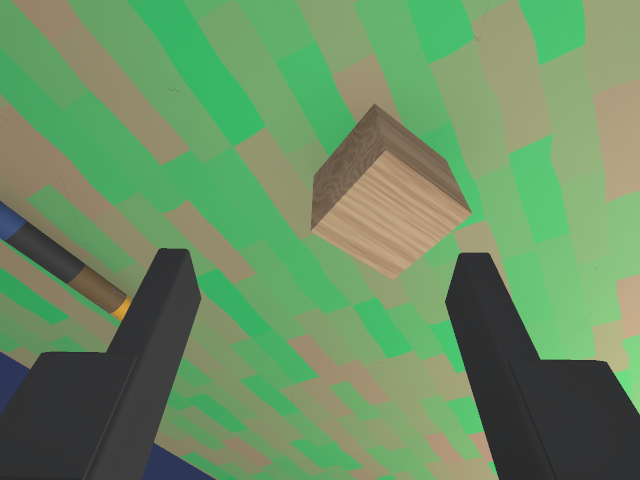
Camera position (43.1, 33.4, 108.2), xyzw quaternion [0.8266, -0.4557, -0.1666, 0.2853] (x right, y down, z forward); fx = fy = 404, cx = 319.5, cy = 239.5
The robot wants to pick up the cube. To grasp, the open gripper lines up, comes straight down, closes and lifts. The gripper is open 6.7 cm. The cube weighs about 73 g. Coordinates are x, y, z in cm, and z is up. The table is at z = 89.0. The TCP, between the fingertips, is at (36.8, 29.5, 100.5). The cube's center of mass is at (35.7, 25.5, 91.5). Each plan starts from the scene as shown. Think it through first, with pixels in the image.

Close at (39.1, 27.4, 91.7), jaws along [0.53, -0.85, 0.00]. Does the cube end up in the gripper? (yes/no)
Open fingertips: (317, 115) and (476, 117)
Their height above the table: 2.7 cm
Way in: clear.
The fingers overlap it by 2.3 cm from their tips.
They meet a corner or a slope.
That's too steep for friction to hold.
Answer: no

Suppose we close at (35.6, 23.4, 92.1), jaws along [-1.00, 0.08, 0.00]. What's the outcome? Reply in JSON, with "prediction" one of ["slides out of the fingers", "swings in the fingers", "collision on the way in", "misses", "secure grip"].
Open fingertips: (371, 261) and (470, 172)
Their height above the table: 3.1 cm
Way in: clear.
The fingers overlap it by 1.9 cm from their tips.
Width at the pads: 4.9 cm
Once gripped, the pads press on it head-on.
Weight: about 73 g
Center of mass: (383, 192), 2.1 cm horizontally from the middle of where it's gripped
The pads can hold that.
Answer: {"prediction": "secure grip"}

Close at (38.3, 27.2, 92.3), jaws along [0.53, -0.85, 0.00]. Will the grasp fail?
Open fingertips: (312, 140) and (471, 141)
Their height above the table: 3.3 cm
Way in: clear.
The fingers overlap it by 1.7 cm from their tips.
They meet a corner or a slope.
That's too steep for friction to hold.
Answer: Yes.

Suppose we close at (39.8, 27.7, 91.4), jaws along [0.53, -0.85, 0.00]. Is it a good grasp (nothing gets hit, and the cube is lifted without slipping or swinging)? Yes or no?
Open fingertips: (320, 95) and (482, 97)
Their height above the table: 2.4 cm
Way in: clear.
Between the pads: nothing. They close 0.2 cm to the side of it.
Answer: No

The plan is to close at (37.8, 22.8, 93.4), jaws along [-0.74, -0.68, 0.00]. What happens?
Open fingertips: (468, 141) and (463, 266)
Their height above the table: 4.4 cm
Way in: clear.
The fingers overlap it by 0.5 cm from their tips.
They meet a corner or a slope.
That's too steep for friction to hold.
Answer: It slips out as the fingers close.

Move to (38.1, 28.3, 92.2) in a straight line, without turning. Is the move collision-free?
Path of the gripper's tip: (323, 276) to (366, 131)
Height above the table: 11.5 cm to 3.2 cm
Nothing is in the way.
Answer: Yes.

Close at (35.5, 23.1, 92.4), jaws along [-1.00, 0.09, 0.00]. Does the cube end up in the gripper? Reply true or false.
Open fingertips: (377, 268) and (477, 180)
Their height above the table: 3.4 cm
Way in: clear.
The fingers overlap it by 1.6 cm from their tips.
Width at the pads: 4.9 cm
Once gripped, the pads press on it head-on.
Weight: about 73 g
Center of mass: (383, 192), 2.2 cm horizontally from the middle of where it's gripped
The pads can hold that.
Answer: true
